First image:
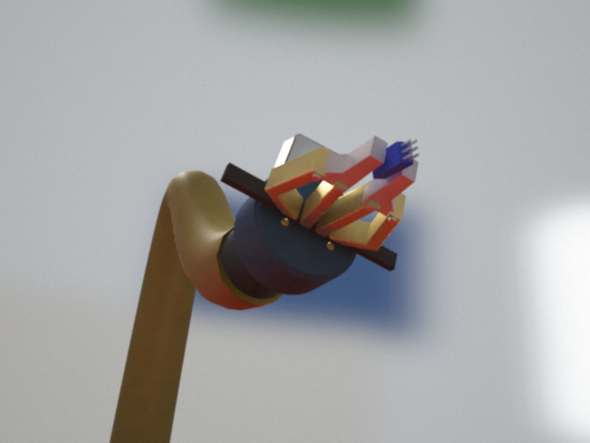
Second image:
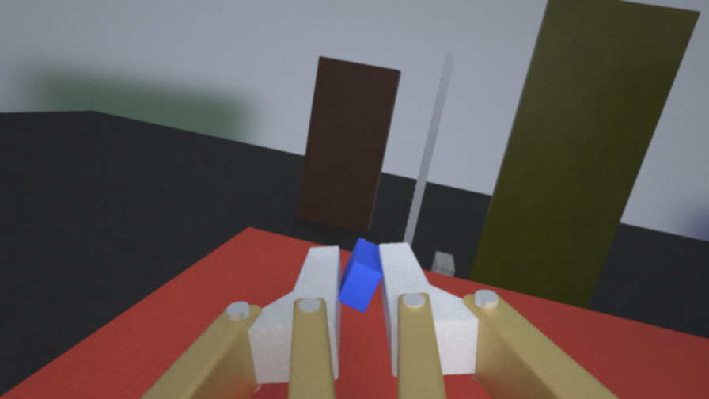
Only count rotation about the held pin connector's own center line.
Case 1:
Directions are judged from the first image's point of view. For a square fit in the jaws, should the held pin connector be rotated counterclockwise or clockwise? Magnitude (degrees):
clockwise, 27.0°
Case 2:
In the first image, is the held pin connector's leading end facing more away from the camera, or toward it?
toward
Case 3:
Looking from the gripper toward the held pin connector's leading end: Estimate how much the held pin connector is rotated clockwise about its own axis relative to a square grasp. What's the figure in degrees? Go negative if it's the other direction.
+27.0
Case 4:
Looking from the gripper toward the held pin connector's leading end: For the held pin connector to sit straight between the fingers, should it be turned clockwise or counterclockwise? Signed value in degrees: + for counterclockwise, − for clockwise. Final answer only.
+27.0
